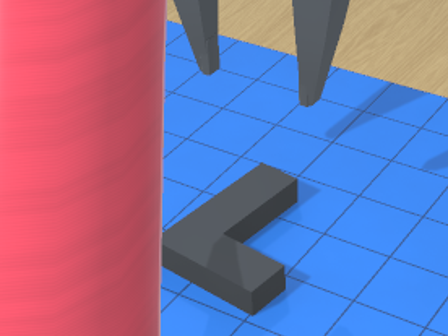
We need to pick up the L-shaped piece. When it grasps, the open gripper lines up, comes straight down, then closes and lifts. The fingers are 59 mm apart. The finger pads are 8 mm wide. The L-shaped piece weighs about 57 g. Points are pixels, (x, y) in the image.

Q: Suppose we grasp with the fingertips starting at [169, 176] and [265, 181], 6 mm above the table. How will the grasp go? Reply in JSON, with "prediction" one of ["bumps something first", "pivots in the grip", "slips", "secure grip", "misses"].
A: {"prediction": "bumps something first"}
